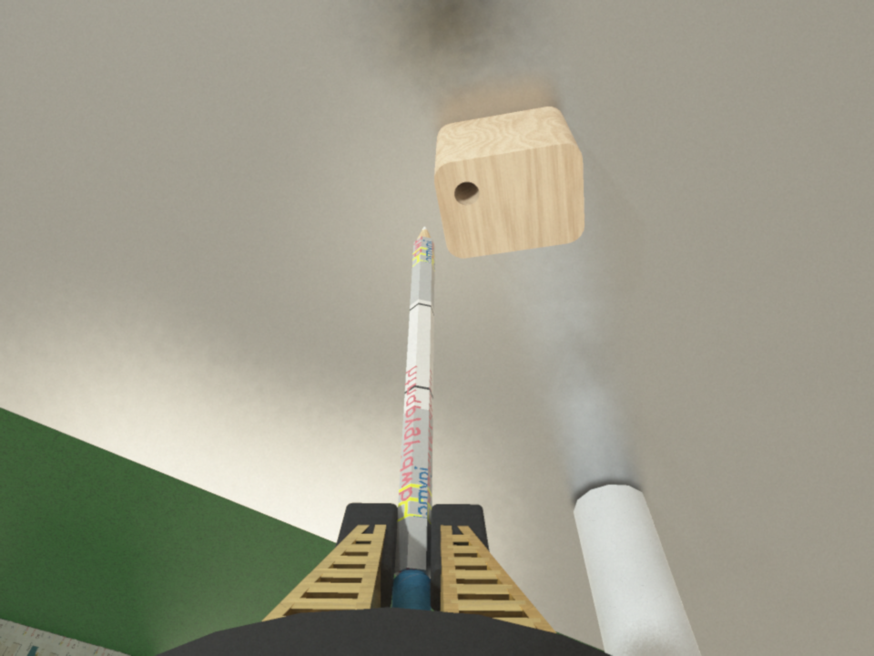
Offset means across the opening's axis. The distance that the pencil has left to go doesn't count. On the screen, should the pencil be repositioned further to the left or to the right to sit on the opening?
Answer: It should be repositioned further to the right.
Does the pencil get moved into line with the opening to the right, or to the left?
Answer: right
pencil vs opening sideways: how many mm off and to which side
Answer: 14.6 mm, left
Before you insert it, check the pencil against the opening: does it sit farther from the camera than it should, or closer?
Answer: Farther
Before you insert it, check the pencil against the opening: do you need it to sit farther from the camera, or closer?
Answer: Closer
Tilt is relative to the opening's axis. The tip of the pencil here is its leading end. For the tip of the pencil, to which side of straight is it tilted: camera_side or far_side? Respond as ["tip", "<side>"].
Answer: ["tip", "camera_side"]
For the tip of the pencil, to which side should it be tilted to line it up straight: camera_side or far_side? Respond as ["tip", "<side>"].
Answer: ["tip", "far_side"]
